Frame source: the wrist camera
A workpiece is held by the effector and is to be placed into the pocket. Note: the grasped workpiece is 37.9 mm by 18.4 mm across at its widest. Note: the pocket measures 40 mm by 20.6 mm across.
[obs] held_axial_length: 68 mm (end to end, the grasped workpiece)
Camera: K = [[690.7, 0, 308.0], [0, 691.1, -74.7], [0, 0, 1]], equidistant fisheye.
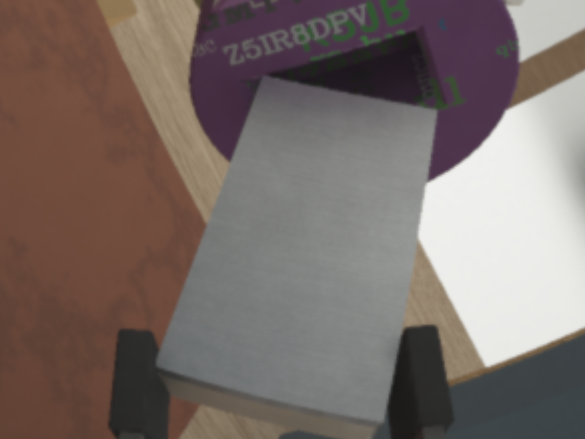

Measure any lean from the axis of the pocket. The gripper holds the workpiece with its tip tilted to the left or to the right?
The tip is tilted to the right.

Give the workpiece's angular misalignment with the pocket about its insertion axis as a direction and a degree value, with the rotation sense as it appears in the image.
clockwise 22 deg

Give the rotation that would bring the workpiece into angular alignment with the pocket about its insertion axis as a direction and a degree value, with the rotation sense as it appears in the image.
anticlockwise 22 deg

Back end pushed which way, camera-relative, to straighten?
Toward the camera.

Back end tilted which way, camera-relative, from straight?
Away from the camera.
